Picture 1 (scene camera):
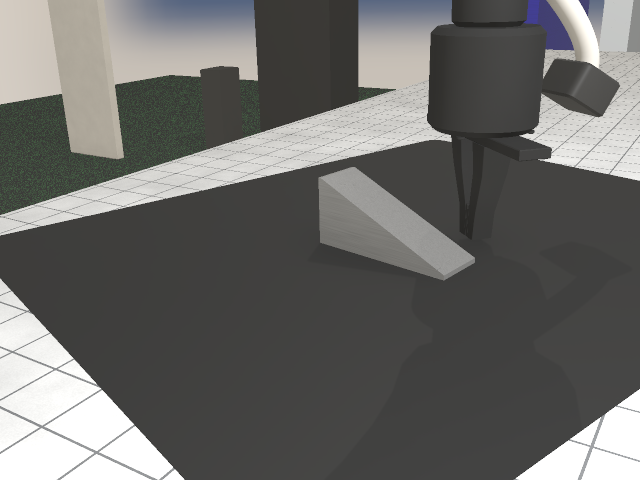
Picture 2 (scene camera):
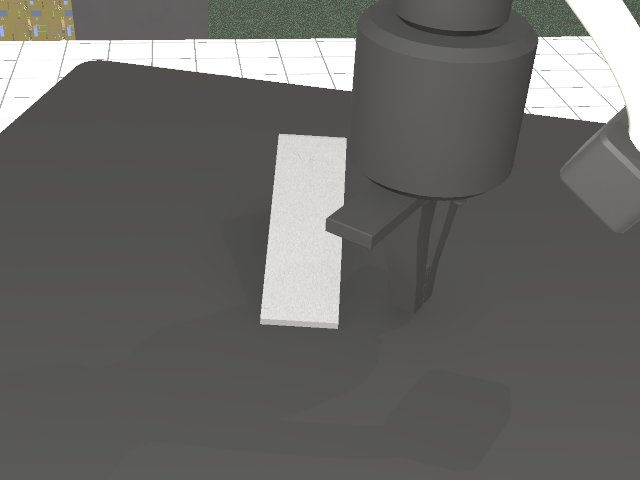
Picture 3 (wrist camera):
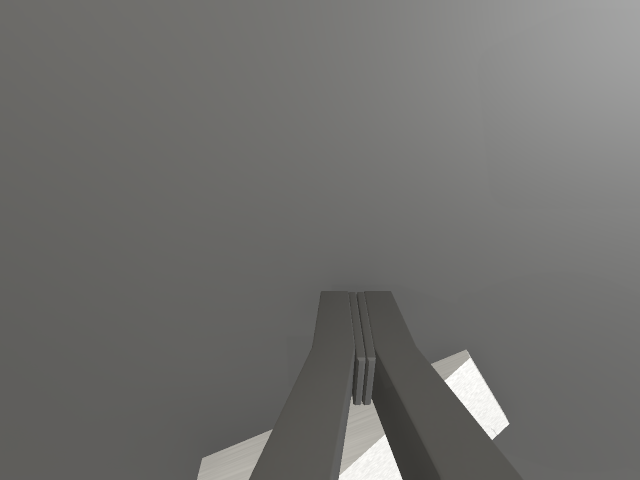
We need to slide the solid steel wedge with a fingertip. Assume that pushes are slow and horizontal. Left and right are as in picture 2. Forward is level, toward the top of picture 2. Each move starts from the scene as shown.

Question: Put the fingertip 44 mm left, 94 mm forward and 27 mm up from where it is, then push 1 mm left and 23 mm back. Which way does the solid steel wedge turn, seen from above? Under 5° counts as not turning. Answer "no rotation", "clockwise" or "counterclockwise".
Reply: no rotation

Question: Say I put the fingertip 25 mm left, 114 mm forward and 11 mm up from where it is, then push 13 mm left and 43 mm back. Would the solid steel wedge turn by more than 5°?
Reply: No

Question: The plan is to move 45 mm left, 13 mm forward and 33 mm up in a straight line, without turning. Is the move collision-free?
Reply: Yes.
